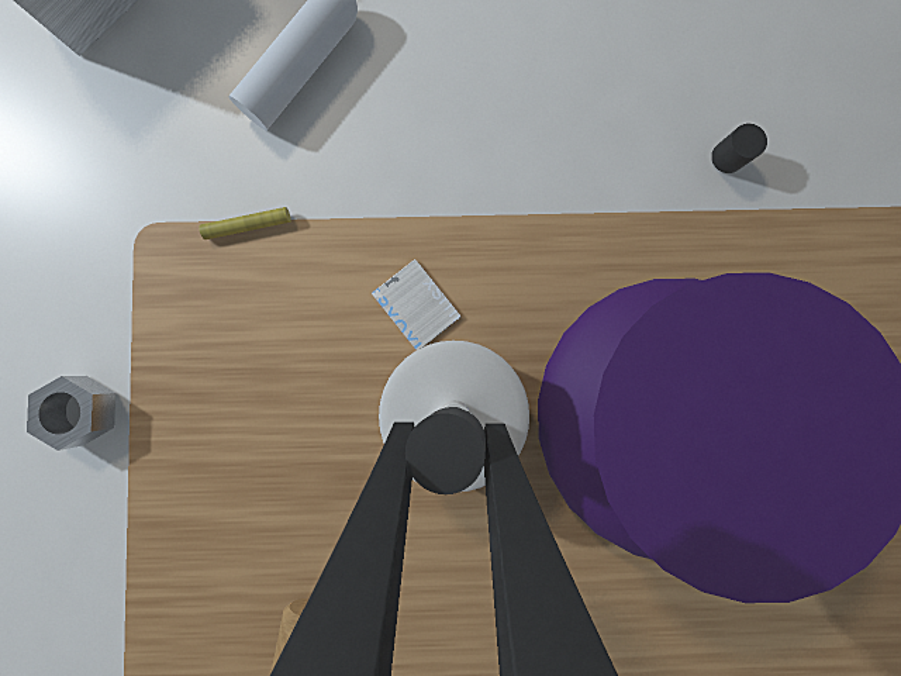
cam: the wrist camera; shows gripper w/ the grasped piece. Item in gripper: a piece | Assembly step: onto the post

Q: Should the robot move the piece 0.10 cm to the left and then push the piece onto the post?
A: No. That move goes the wrong way. Tilt the piece's tail end 5° to the right, pivoting on its leading end. Move the piece 0.10 cm to the right. Then guide it straight on.
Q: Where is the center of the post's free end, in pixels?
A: [454, 422]
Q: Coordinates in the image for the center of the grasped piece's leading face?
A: [451, 441]
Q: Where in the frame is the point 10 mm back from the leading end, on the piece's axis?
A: [447, 448]
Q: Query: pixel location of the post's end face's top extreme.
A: [454, 403]
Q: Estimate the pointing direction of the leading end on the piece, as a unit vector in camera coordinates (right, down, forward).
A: [0.09, 0.07, 0.99]
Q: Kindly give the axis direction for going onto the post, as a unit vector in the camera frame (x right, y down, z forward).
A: [0.00, 0.07, 1.00]
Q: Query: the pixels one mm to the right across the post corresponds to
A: 3.3
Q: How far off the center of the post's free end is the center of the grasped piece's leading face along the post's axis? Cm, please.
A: Unclear from nearly end-on: probably 3.30 to 4.90 cm. A look from the side would settle it.
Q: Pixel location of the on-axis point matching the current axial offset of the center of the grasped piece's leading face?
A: [456, 443]
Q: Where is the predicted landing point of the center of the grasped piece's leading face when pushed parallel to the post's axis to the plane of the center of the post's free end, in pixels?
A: [451, 420]
